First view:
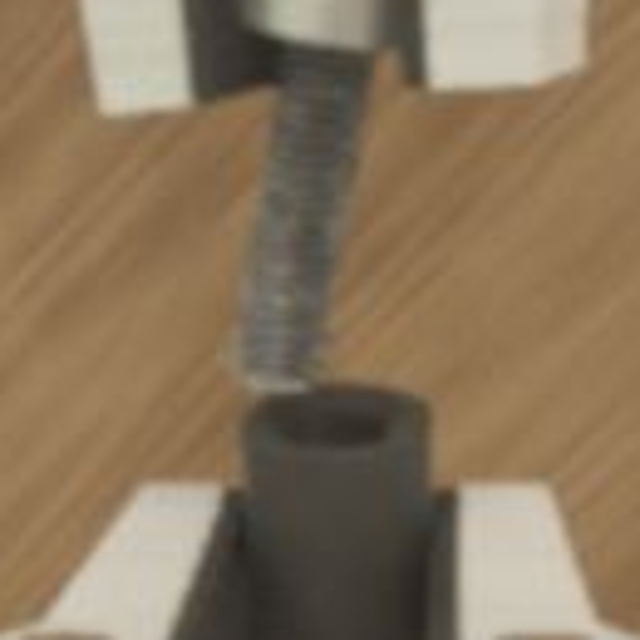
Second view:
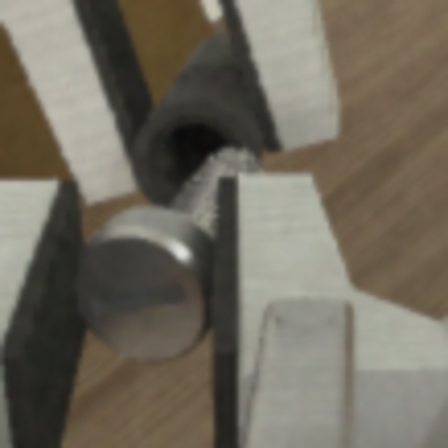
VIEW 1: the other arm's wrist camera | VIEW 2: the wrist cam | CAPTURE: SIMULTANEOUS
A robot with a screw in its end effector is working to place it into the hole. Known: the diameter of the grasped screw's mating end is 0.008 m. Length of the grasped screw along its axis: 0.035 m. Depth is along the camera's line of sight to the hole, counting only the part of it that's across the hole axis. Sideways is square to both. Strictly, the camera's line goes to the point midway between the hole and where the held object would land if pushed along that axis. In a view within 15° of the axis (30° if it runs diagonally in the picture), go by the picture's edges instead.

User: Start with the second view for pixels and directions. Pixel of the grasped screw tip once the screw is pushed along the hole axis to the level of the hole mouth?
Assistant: (238, 170)
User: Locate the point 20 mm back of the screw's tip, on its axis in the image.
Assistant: (185, 241)
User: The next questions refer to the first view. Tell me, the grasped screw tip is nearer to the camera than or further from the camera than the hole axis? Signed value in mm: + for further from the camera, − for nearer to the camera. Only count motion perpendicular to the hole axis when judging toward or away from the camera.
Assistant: 3
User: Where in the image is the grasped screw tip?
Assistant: (275, 374)
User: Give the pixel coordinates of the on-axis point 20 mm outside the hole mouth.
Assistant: (327, 179)
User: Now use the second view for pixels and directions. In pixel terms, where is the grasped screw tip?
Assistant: (236, 177)
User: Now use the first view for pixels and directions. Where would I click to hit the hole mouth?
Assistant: (335, 418)
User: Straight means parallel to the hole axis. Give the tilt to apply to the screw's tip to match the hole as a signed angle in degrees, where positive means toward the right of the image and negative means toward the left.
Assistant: +11°
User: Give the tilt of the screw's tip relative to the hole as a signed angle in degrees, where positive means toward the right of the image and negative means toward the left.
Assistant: -11°
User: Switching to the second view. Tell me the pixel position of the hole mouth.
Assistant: (194, 162)
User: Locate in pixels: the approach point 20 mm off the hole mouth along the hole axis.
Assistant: (170, 212)
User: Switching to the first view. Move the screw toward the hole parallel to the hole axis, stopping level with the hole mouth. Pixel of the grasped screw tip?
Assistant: (277, 407)
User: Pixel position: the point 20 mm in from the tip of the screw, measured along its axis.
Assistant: (315, 140)
